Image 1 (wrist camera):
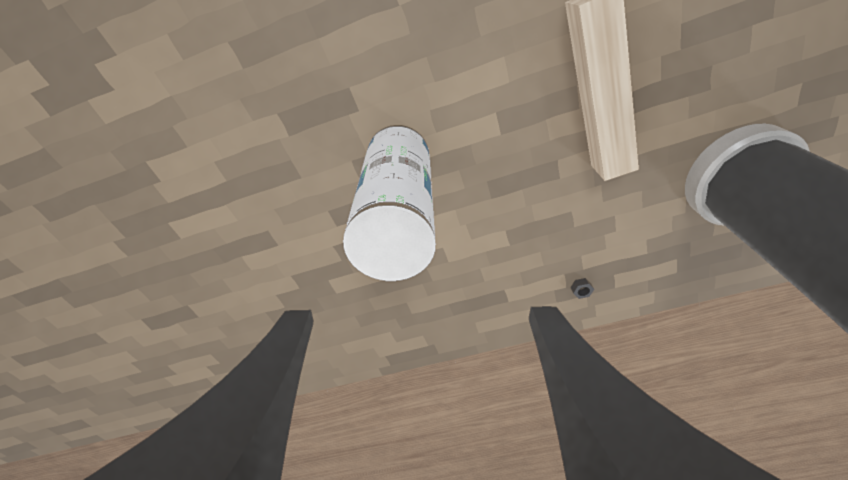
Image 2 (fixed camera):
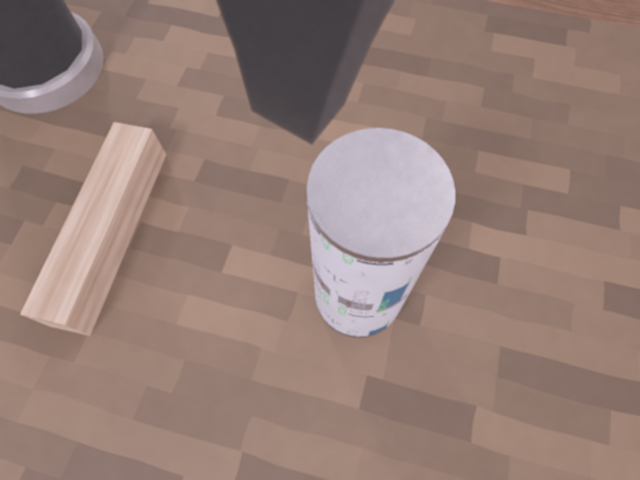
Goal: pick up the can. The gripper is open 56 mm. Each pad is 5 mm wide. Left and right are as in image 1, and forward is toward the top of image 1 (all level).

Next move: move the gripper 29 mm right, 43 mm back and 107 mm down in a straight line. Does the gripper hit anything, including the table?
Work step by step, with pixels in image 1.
Path of the gripper's tip: (421, 313) to (472, 227)
Height above the table: 247 mm to 140 mm
Nothing is in the way.
Answer: No.
